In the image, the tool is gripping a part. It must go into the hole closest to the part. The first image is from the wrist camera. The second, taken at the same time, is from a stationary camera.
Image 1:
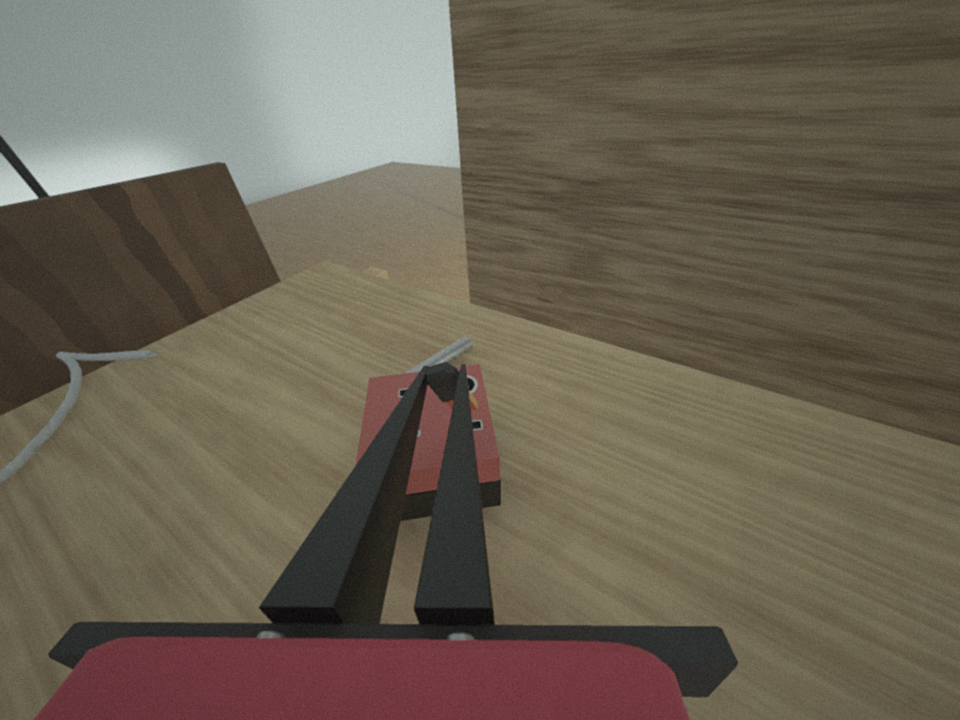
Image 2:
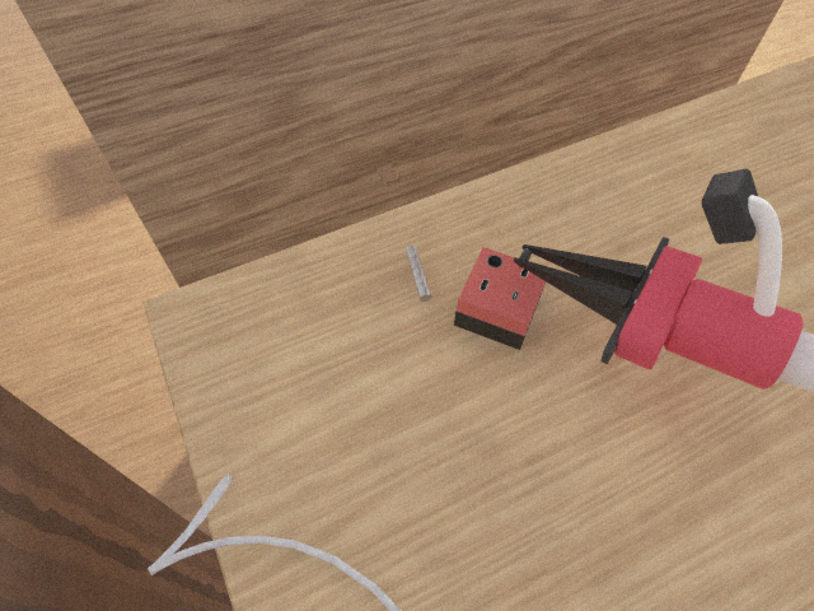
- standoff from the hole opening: 10.0 mm
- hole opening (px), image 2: (525, 271)
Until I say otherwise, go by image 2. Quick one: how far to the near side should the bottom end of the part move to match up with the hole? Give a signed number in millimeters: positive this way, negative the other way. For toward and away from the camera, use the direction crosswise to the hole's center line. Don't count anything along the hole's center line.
+0.3
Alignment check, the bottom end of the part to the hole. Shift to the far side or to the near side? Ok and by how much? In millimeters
near side, 0.3 mm
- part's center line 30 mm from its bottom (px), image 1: (437, 369)
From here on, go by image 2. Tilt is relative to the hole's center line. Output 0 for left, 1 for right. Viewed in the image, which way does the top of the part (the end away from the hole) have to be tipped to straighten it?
1
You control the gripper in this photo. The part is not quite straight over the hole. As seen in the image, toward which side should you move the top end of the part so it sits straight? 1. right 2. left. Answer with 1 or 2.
1
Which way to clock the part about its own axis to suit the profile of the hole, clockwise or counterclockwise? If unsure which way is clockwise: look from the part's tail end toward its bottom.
counterclockwise
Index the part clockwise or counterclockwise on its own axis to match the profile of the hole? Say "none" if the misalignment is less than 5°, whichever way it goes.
counterclockwise
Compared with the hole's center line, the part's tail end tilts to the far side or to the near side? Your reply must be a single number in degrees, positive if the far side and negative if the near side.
-22
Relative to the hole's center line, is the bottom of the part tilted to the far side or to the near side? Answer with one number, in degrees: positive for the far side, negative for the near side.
+22
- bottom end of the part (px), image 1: (467, 408)
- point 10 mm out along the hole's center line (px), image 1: (467, 413)
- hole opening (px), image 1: (468, 426)
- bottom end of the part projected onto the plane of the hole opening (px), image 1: (468, 421)
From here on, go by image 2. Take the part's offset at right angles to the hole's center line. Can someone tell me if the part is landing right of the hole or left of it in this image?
It's landing left of it.
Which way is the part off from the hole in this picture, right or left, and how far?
Left, 2.9 mm
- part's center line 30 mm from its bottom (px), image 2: (524, 254)
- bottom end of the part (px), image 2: (524, 264)
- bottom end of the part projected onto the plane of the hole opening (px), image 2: (522, 270)
